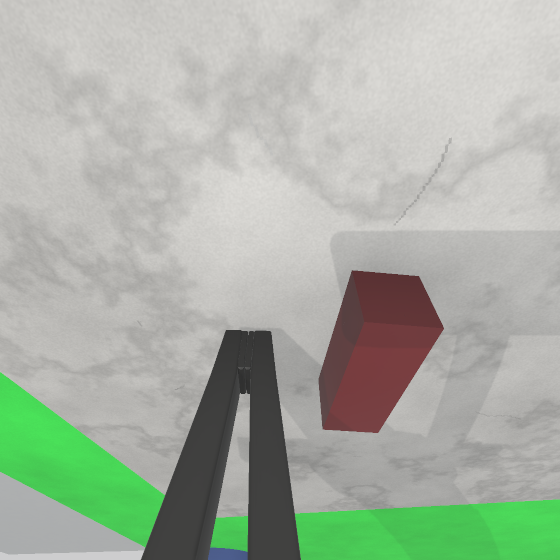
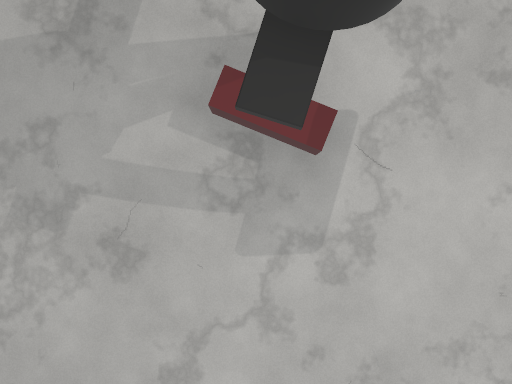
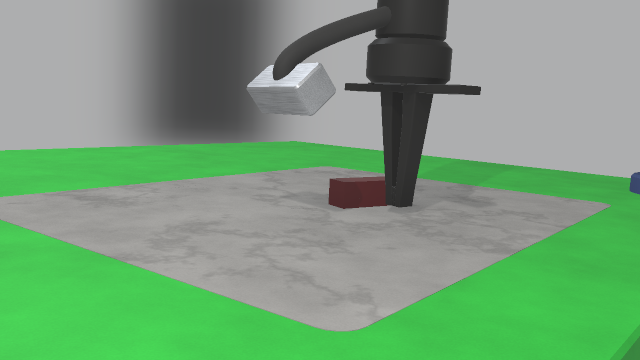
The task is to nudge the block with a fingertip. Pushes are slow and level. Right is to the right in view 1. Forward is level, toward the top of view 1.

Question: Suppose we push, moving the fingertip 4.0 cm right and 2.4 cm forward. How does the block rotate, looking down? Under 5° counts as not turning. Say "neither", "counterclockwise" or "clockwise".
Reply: clockwise
